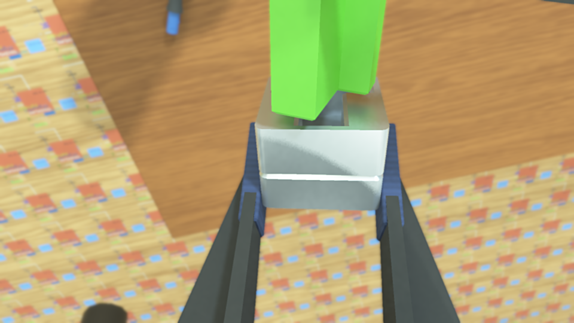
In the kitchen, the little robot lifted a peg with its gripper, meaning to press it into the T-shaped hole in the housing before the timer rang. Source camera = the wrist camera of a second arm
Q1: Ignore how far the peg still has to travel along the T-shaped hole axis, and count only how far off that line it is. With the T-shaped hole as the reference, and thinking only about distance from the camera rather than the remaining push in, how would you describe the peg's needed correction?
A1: Further from the camera
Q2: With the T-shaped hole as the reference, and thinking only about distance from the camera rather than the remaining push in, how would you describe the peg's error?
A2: Closer to the camera than the target
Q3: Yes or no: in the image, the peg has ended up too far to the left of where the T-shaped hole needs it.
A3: Yes
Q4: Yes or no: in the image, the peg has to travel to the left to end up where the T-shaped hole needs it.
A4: No
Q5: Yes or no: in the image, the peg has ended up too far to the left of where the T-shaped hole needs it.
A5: Yes
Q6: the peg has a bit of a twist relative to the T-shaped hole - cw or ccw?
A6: cw
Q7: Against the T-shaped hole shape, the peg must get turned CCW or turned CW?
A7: CCW
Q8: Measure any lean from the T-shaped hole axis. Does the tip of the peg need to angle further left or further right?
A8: Further right
